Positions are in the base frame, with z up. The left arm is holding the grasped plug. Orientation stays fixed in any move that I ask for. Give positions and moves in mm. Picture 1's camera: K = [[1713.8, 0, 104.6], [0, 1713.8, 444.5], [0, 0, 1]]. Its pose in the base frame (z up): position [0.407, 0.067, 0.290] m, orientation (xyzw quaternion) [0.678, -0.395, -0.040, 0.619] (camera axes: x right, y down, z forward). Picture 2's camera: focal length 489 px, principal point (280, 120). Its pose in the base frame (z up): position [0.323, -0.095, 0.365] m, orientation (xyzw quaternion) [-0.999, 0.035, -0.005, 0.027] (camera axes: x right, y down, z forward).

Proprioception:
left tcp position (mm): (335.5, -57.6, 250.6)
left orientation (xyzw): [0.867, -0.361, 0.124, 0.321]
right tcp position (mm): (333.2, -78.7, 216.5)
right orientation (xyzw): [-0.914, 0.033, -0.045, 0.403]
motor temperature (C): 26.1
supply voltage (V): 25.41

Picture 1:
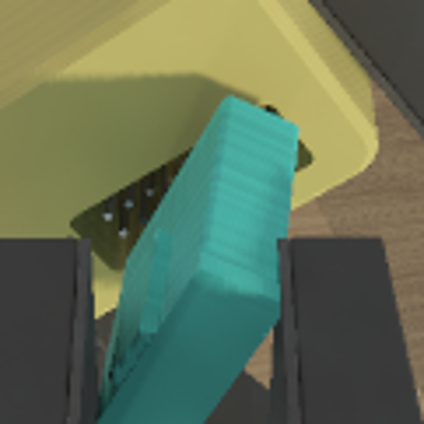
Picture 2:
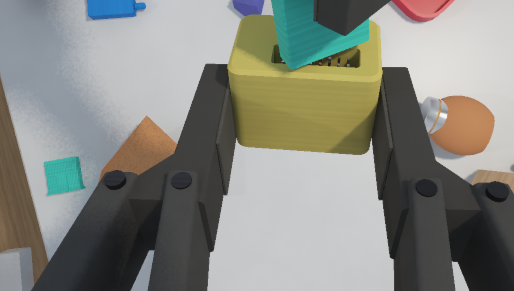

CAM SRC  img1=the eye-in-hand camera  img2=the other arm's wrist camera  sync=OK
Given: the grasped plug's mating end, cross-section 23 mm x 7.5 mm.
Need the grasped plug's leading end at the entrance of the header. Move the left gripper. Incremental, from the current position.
(-2.3, -1.4, -2.2)
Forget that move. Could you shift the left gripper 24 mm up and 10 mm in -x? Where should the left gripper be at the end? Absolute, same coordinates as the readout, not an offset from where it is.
(325.5, -57.6, 274.6)
